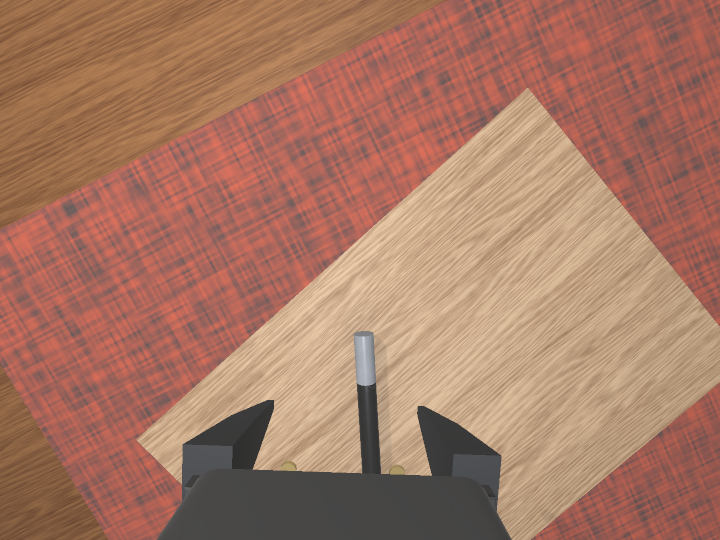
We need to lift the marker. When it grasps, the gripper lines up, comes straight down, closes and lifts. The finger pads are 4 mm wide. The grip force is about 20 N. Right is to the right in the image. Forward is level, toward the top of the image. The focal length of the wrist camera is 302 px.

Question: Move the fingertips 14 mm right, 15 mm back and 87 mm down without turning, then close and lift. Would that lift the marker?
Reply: No

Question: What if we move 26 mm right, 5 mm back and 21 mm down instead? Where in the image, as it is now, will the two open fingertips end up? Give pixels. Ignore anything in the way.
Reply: [329, 394] and [455, 399]

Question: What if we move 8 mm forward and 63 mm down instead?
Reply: [297, 347] and [399, 352]

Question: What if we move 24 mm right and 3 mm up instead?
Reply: [321, 407] and [467, 412]

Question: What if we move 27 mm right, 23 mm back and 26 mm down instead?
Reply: [331, 418] and [451, 423]

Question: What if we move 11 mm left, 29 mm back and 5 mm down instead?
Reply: [257, 452] and [394, 456]

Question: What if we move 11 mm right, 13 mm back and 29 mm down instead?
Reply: [304, 400] and [424, 405]

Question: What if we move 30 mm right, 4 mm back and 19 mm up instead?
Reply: [331, 434] and [492, 440]

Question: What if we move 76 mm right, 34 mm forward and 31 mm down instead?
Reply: [412, 322] and [531, 327]
